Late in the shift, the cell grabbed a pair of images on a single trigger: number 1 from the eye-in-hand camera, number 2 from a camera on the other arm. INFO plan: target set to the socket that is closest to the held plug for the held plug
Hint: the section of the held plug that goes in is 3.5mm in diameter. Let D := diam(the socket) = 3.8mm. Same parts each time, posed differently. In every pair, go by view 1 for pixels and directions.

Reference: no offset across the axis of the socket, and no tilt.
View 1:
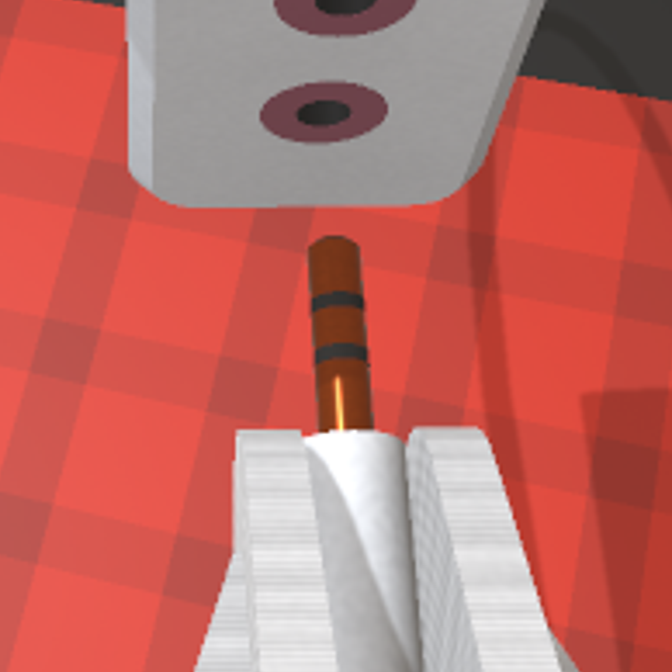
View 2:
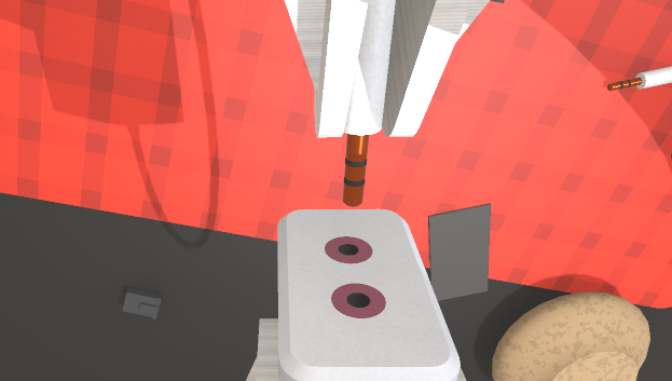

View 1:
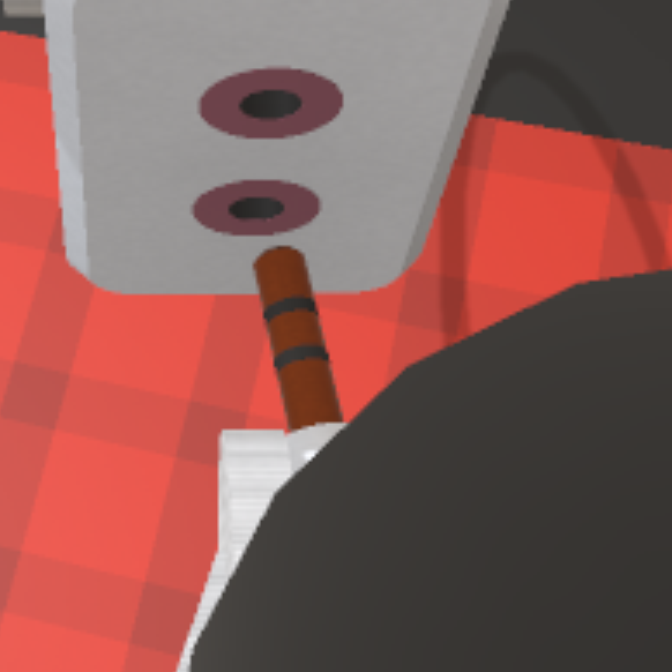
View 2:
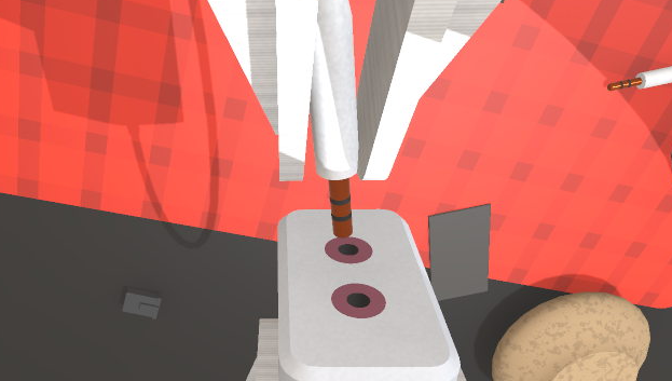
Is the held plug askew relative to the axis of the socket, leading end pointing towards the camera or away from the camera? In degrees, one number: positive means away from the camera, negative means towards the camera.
6

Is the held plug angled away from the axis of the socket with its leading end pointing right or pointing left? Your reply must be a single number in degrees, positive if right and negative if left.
-8

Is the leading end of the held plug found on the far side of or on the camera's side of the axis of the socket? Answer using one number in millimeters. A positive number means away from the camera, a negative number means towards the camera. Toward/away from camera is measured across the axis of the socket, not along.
-0.1

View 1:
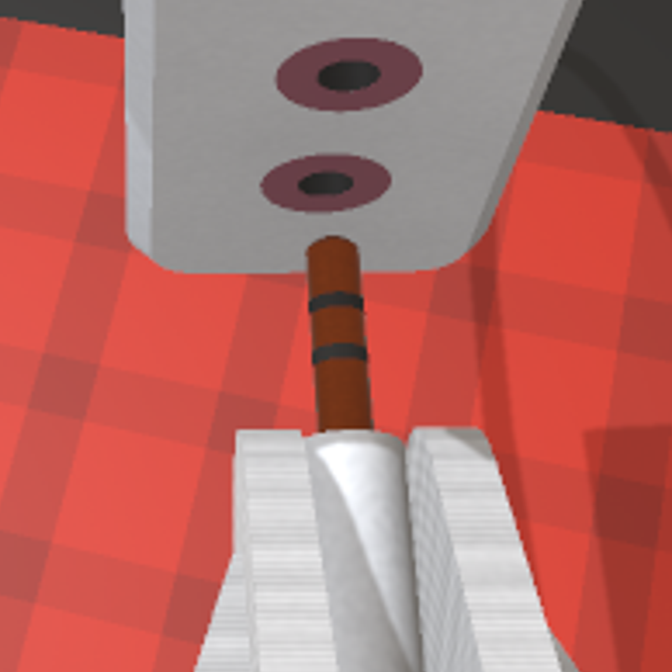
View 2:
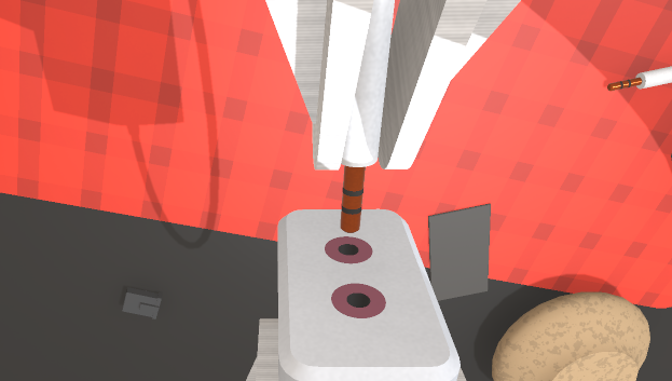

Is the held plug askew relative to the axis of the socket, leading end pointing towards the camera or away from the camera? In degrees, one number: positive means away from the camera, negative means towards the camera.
0

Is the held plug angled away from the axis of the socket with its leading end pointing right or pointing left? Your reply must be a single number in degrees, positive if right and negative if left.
0

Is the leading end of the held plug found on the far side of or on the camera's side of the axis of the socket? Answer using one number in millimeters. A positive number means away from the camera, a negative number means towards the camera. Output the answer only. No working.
-0.1

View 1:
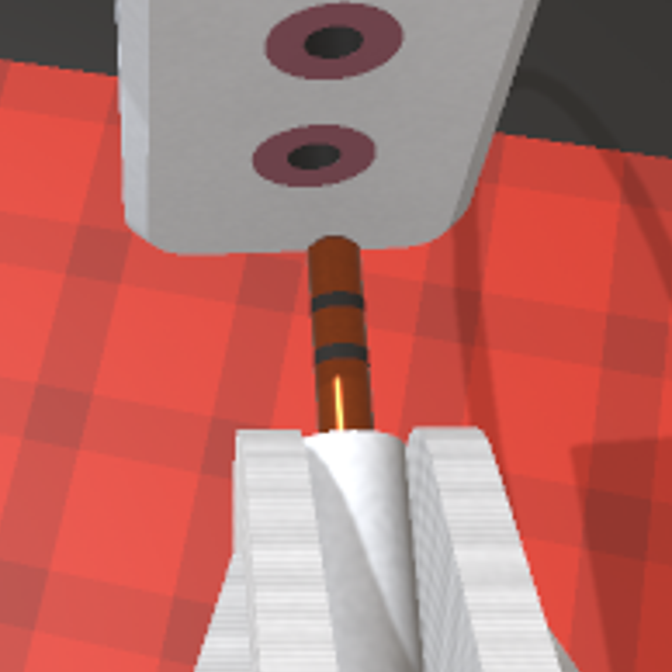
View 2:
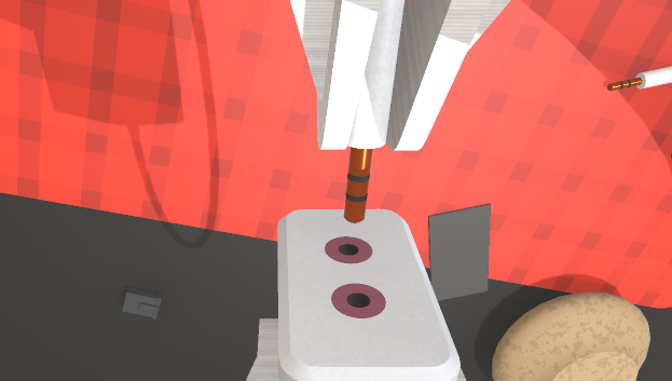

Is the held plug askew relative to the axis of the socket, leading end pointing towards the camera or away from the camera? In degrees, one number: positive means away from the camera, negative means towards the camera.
-2

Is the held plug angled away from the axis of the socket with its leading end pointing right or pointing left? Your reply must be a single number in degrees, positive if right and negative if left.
2

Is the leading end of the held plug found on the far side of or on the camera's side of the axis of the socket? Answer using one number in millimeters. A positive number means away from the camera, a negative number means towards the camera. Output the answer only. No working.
-3.7

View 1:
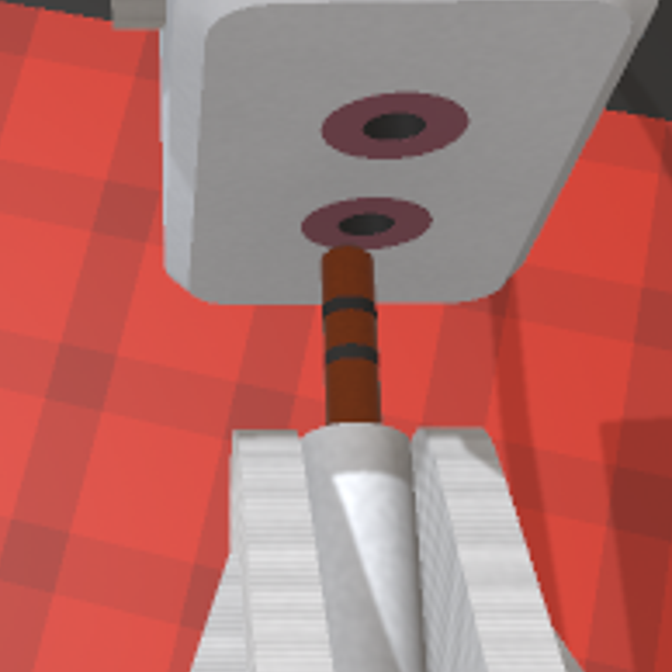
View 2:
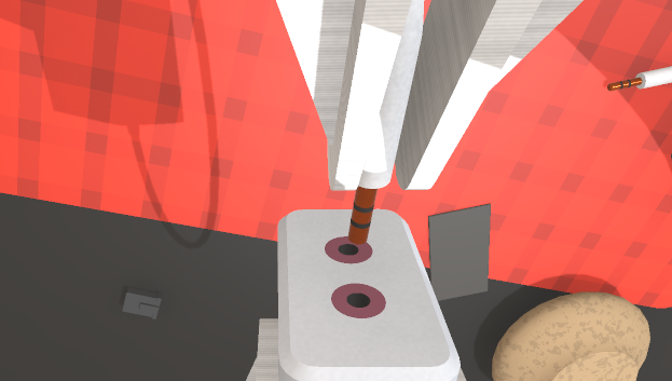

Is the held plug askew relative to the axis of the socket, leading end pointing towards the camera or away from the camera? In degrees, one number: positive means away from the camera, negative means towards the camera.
8

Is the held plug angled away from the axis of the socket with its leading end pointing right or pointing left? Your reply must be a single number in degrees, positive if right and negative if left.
1

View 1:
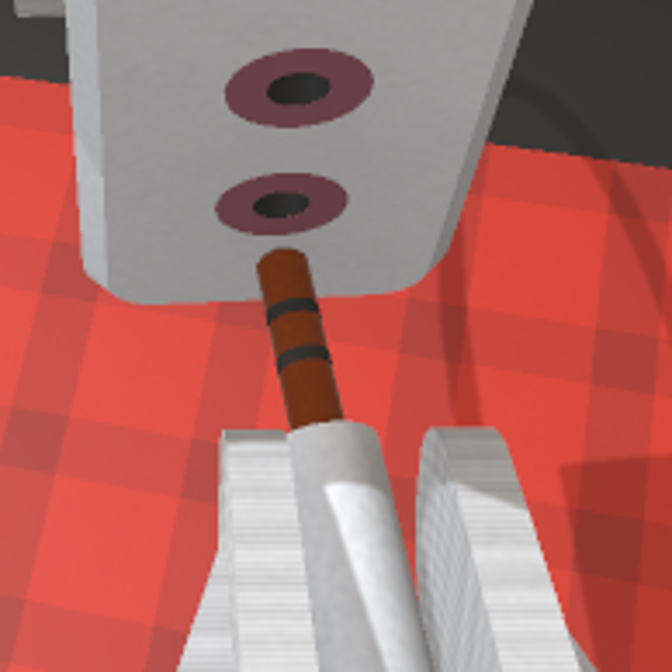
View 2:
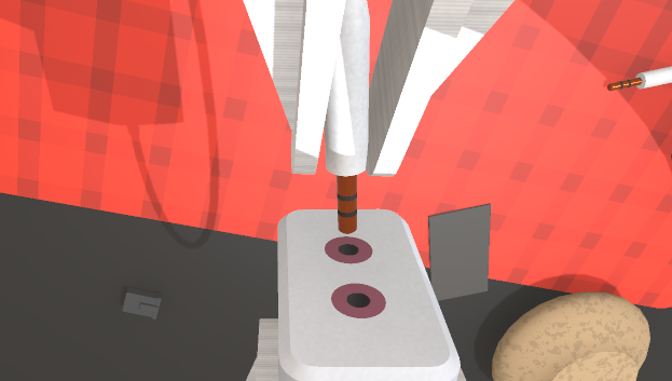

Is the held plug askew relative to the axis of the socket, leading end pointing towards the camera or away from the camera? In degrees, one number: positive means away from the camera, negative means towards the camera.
5

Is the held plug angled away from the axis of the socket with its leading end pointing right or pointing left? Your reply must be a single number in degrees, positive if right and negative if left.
-6

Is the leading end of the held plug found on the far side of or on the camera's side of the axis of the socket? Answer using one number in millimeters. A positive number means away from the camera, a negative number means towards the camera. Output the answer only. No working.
3.3
